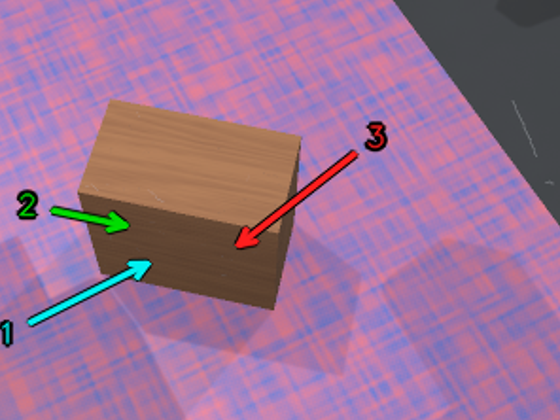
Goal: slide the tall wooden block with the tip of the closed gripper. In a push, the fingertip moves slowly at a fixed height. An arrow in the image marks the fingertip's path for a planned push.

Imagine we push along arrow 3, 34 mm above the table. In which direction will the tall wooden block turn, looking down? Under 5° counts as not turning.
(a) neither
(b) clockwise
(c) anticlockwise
b

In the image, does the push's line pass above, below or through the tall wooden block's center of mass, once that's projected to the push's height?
Below it

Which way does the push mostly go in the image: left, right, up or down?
left

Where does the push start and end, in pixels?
From (354, 154) to (239, 244)
